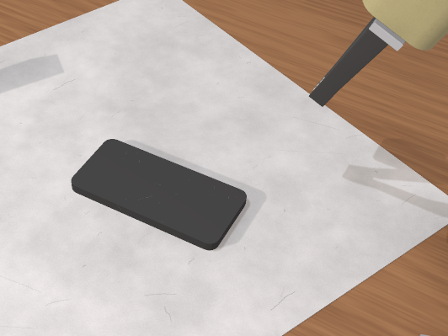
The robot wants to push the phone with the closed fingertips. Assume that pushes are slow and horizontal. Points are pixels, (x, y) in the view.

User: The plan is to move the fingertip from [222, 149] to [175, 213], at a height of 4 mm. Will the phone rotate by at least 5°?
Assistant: Yes.
